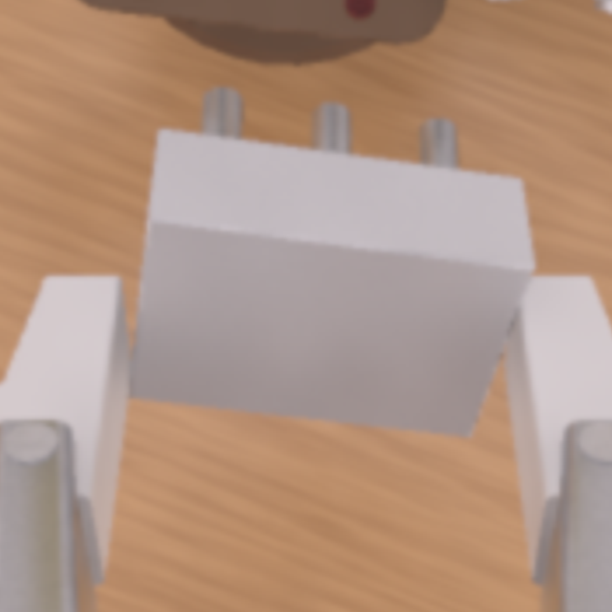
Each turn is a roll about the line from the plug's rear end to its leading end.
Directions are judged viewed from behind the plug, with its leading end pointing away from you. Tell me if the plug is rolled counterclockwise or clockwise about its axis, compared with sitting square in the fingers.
Clockwise

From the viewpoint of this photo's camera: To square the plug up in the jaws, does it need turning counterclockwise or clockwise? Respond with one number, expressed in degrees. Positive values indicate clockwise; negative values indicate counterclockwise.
-10

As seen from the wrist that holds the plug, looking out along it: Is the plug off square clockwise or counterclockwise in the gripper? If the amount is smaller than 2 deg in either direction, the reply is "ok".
Clockwise
